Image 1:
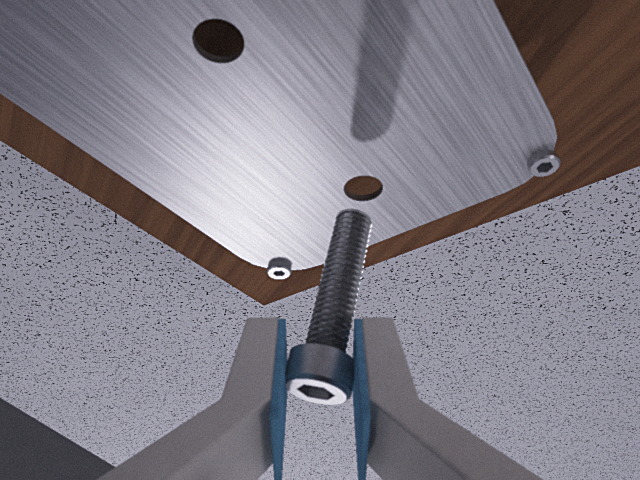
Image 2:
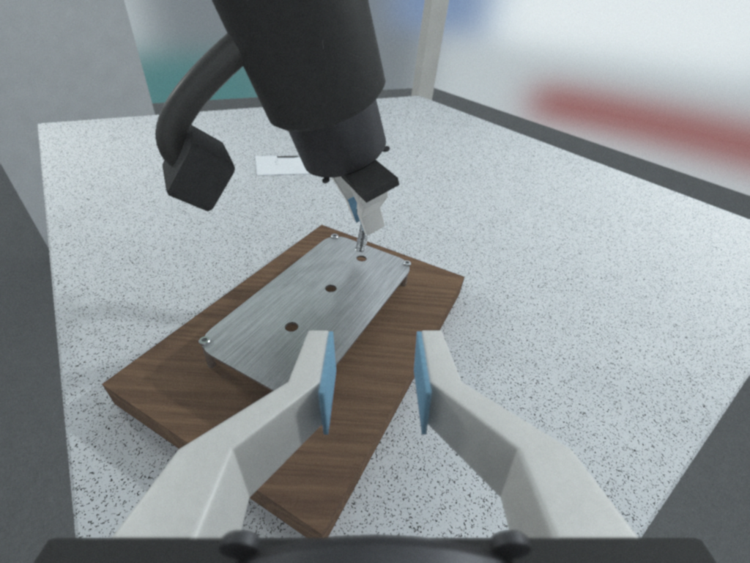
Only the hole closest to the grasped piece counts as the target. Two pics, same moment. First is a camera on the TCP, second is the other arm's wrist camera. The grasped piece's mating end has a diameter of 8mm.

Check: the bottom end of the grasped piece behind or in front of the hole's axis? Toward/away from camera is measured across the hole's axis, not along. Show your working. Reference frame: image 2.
Image 2: leading end at [359, 249], hole at [361, 258]
Image 1: leading end at [354, 219], hole at [363, 188]
Let g be the gap along the axis, d the offset away from image 2's camera, and s the offset to the right in image 2
s ≈ -1.9 mm
In image 2 it looks 7.2 mm out along the axis: 0.82 g + 0.58 d = 7.2
In image 1 it looks -2.3 mm across the axis (right is positive): 0.83 d - 0.55 s = -2.3
Solving: g = 11.6 mm, d = -4.0 mm
So: In front
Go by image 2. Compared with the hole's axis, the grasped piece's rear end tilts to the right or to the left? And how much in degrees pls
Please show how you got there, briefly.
Leading end at [359, 249]
10 mm back along its center line: [361, 240]
If it were straight, that would be at [360, 239]
The difference has a component of 1.3 px to the right
At about 1.24 px/mm, that's 1.3 / 1.24 = 1.0 mm
Its rear end leans asin(1.0 / 10) = 6° that way, so its leading end points to the left
So: Right, 6°
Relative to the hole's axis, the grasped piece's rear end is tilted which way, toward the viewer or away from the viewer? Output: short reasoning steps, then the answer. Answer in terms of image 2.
If it were straight, the grasped piece would be seen about 56° from end-on
It's seen about 46° from end-on
Its rear end leans 56 - 46 = 10° toward the viewer, so its leading end points away from the viewer
So: Toward
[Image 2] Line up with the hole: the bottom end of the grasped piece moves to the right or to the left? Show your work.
Leading end at [359, 249], hole at [361, 258]
Gap along the axis ≈ 11.7 mm
Pushed straight in, it lands at [359, 260]
Its miss has a component of 2.2 px to the left
Scale that way ≈ 1.18 px/mm
Offset = 2.2 / 1.18 = 1.9 mm
So: Right
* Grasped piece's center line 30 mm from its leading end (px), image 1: [325, 347]
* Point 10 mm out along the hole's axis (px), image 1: [365, 223]
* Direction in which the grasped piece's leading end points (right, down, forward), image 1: [0.21, -0.80, 0.56]
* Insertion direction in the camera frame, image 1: [0.00, -0.81, 0.59]
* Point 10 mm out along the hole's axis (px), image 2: [362, 248]
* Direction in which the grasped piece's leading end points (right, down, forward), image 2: [-0.19, 0.64, 0.74]
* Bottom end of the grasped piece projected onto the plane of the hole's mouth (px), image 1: [352, 178]
